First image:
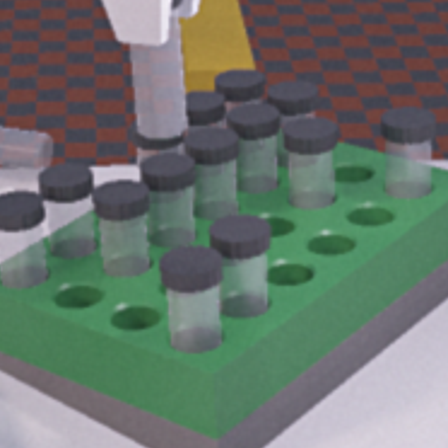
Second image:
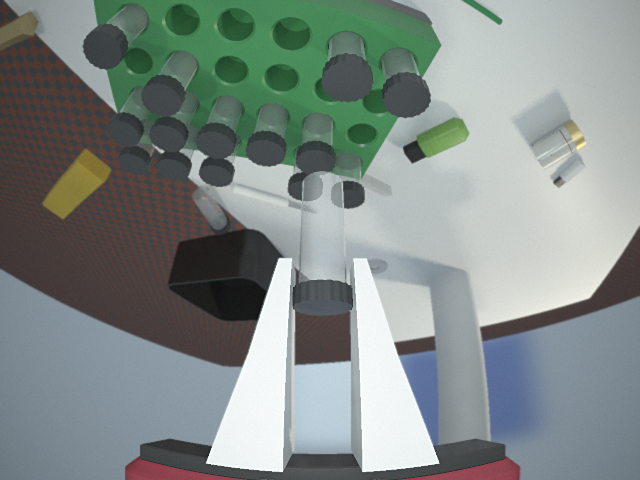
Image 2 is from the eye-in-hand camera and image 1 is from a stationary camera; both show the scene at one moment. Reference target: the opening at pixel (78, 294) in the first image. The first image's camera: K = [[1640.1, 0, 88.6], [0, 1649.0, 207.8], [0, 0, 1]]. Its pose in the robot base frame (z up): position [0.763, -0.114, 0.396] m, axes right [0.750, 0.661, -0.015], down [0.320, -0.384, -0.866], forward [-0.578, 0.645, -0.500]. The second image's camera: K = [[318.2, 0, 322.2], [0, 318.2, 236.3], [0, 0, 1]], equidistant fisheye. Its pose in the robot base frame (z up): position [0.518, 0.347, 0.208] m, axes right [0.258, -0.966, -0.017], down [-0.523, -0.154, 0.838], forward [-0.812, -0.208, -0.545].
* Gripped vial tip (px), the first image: [162, 129]
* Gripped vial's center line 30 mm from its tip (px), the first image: [156, 57]
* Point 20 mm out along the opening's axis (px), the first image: [73, 250]
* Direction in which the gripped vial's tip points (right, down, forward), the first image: [0.10, 0.87, 0.48]
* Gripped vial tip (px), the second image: [322, 182]
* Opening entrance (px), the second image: [361, 135]
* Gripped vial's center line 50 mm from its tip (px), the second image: [322, 285]
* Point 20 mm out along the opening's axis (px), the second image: [362, 157]
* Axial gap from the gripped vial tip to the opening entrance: 65.1 mm
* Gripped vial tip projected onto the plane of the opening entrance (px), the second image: [327, 97]
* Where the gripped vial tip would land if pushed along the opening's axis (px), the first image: [173, 279]

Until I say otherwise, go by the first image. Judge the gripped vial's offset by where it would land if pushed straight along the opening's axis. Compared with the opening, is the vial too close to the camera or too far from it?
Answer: Too far

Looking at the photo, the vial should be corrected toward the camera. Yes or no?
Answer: Yes

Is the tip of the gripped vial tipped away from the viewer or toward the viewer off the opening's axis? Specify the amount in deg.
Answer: Away, 2°

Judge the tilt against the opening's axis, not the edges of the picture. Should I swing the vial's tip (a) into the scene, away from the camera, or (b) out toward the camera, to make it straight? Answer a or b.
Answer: b

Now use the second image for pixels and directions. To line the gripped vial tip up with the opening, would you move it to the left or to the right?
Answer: Right

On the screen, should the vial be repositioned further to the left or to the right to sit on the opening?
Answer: It should be repositioned further to the right.

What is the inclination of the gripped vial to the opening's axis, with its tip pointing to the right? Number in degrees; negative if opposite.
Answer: -2

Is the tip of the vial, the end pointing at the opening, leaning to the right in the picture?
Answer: No
